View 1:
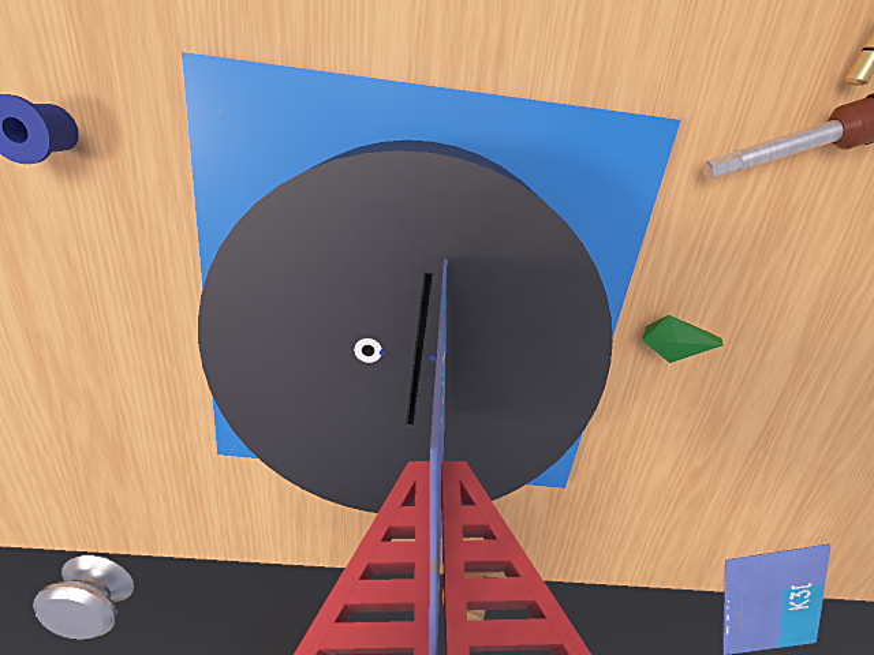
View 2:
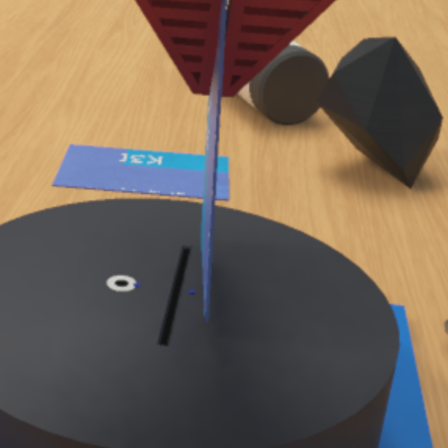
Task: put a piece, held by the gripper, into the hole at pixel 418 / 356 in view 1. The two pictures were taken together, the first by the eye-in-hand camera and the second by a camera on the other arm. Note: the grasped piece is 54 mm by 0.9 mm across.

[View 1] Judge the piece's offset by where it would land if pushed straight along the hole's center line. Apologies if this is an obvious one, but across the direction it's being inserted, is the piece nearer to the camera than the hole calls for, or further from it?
nearer

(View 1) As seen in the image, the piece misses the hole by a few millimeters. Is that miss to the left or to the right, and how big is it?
To the right, 8 mm

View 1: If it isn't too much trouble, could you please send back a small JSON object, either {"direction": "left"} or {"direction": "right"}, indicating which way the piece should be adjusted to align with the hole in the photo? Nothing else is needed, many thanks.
{"direction": "left"}

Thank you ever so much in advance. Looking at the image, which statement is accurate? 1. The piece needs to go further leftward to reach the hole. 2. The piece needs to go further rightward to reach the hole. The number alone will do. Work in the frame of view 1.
1

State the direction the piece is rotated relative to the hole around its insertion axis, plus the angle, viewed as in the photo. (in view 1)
counterclockwise, 7°

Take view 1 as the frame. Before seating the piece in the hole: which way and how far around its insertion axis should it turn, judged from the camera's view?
clockwise 7°

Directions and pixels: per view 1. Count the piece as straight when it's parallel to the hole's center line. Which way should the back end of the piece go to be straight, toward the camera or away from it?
Away from the camera, by 3°.

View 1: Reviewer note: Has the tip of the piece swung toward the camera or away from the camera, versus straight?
The tip has swung 3° away from the camera.

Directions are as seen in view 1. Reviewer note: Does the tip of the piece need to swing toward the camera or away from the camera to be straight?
The tip needs to swing 3° toward the camera.

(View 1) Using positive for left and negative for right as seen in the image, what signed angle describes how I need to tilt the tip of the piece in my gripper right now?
2°

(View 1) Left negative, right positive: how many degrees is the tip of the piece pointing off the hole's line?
2°
